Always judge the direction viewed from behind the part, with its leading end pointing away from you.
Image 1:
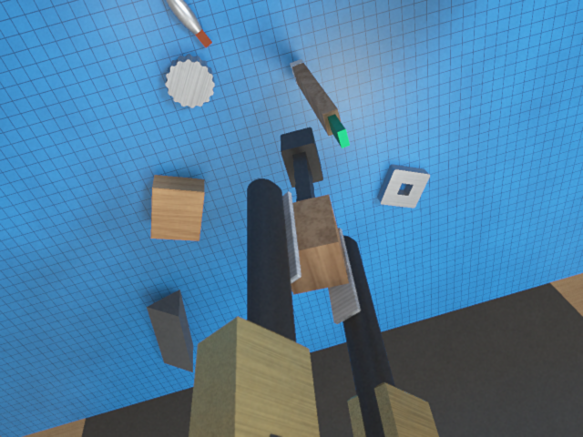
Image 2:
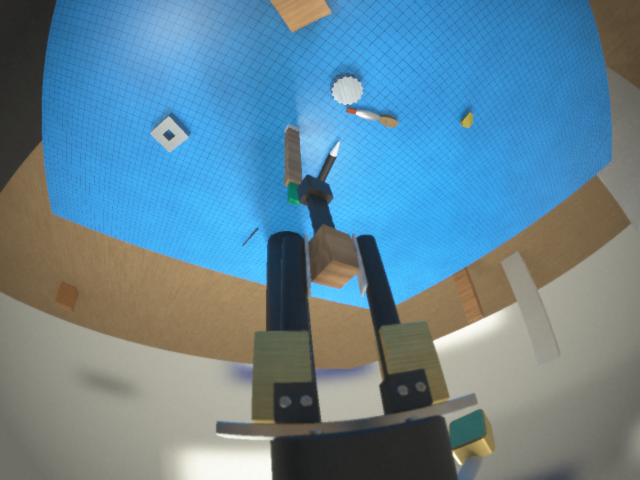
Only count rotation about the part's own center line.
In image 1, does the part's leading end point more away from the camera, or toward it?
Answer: away
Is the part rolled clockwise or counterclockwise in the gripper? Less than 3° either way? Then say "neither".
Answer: clockwise
